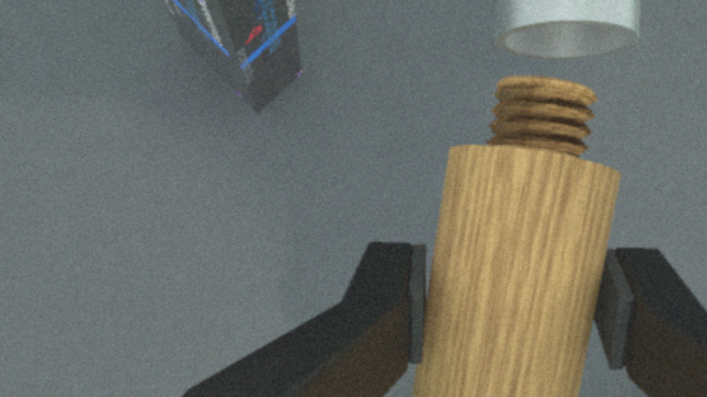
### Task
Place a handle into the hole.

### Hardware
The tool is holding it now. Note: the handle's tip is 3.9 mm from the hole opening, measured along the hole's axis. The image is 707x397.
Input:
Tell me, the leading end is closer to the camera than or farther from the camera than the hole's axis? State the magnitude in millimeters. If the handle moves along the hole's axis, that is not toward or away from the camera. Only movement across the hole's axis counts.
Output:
11.5 mm farther
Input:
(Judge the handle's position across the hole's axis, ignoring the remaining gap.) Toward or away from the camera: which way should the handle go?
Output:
Toward the camera
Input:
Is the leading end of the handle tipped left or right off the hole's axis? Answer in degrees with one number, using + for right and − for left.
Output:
8
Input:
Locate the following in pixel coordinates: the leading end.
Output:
[546, 88]
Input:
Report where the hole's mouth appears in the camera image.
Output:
[565, 41]
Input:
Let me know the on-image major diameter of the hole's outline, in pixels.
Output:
123
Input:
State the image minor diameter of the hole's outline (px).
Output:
33
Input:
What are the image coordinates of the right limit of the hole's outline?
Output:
[628, 39]
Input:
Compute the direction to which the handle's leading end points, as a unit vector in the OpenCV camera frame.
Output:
[0.16, -0.99, -0.05]
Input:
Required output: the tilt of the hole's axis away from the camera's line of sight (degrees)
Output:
75
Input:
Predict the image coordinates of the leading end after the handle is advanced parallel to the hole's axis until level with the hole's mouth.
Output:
[547, 62]
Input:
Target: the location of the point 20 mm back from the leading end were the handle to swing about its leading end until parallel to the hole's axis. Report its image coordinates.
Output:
[543, 217]
